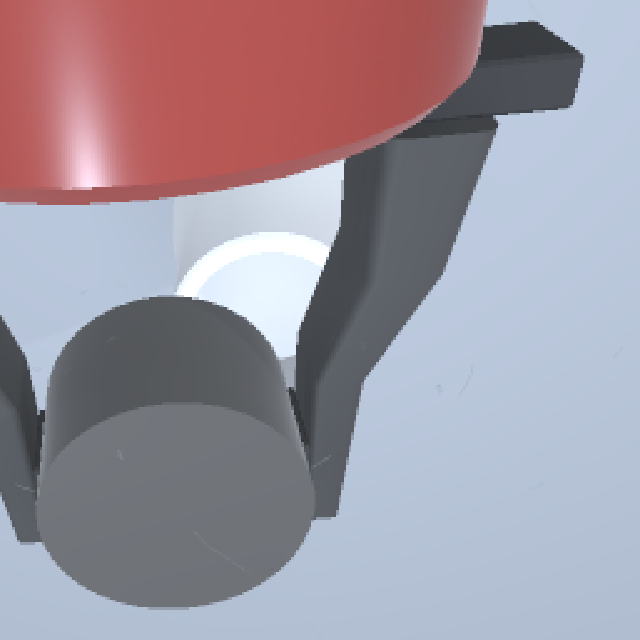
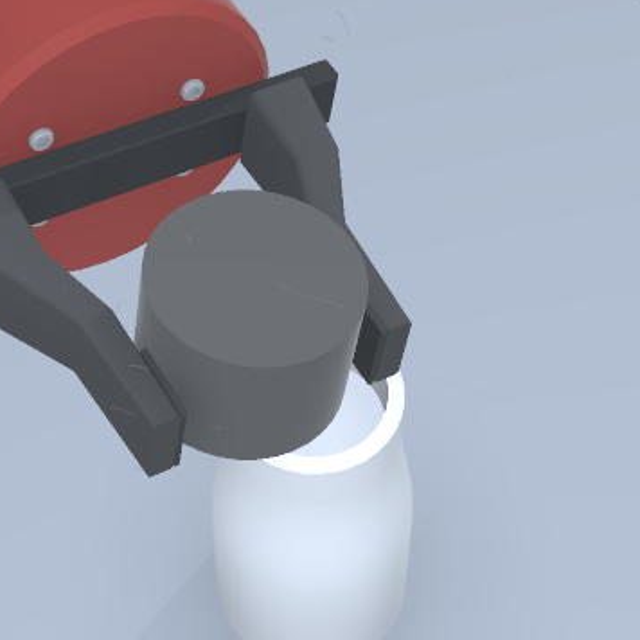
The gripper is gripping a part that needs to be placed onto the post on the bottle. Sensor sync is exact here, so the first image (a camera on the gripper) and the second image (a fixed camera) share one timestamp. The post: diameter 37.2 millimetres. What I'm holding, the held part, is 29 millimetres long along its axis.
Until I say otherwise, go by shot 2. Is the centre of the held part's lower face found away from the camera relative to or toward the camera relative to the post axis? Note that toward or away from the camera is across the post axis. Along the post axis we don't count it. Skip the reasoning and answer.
toward
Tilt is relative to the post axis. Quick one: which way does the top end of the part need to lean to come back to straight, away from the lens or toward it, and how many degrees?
Toward the lens, 5°
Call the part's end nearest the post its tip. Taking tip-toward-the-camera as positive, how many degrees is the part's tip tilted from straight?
5 degrees
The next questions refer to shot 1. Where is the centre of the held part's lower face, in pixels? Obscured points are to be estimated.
[166, 404]
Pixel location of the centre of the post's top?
[268, 329]
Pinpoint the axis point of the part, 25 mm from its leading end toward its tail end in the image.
[174, 501]
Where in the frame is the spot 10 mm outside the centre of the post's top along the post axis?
[267, 359]
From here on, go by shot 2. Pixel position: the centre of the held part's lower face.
[238, 369]
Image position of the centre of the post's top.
[313, 390]
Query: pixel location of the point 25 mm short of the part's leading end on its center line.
[253, 287]
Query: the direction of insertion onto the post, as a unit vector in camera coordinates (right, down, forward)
[0.05, 0.65, 0.76]
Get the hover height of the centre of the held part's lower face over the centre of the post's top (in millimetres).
22.6 mm
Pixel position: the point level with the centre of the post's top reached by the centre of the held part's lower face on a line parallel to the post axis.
[241, 429]
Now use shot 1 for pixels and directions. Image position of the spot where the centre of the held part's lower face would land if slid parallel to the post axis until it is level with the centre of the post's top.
[178, 333]
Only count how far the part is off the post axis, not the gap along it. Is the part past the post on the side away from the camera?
Yes
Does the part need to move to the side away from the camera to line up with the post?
No
